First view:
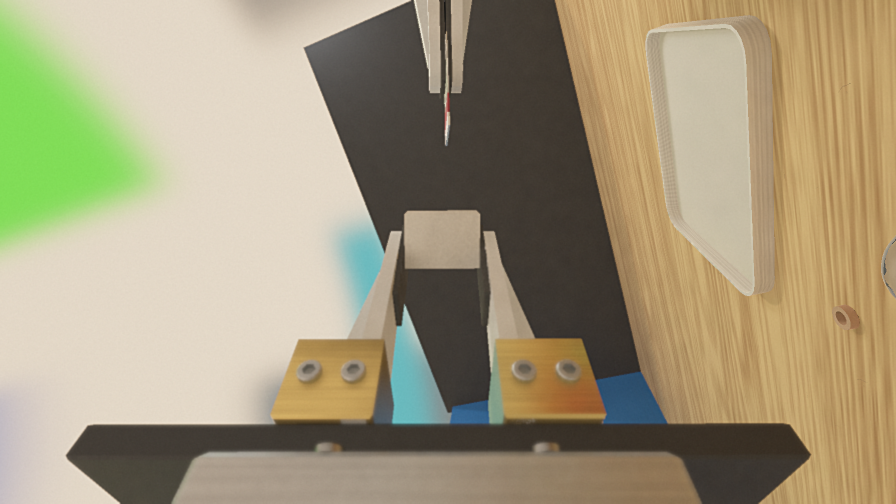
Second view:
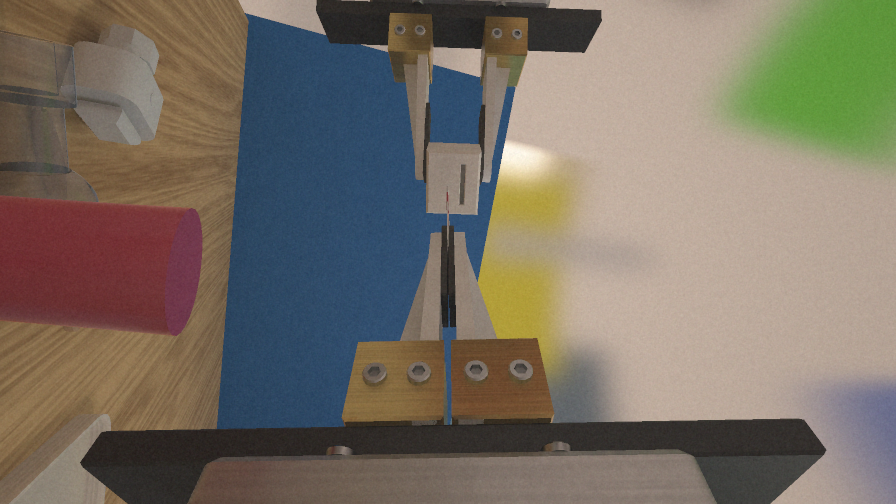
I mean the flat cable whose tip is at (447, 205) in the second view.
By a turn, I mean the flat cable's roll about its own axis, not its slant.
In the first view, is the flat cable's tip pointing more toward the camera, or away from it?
Toward
